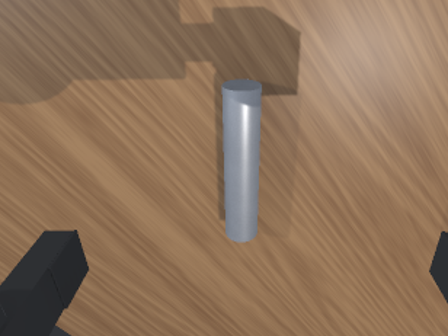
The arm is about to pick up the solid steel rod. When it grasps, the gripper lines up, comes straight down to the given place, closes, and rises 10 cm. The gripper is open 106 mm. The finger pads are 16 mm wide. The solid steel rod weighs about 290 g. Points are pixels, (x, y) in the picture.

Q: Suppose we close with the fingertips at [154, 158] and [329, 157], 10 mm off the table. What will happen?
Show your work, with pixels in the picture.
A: Way in: clear.
The fingers overlap it by 12 mm from their tips.
Width at the pads: 21 mm
Once gripped, the pads press on it head-on.
Weight: about 290 g
Center of mass: [241, 166], 5 mm horizontally from the middle of where it's gripped
The pads can hold that.
Answer: It's held firmly, and lifts cleanly.
